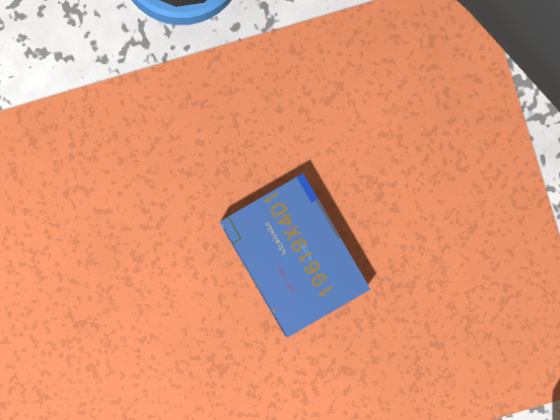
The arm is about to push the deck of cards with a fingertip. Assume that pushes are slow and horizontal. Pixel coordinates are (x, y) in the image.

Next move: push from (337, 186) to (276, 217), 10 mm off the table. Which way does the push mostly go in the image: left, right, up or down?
left

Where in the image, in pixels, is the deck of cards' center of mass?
(293, 255)

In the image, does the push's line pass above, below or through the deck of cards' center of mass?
Above it

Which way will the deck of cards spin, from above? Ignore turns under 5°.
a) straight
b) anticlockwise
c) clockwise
b
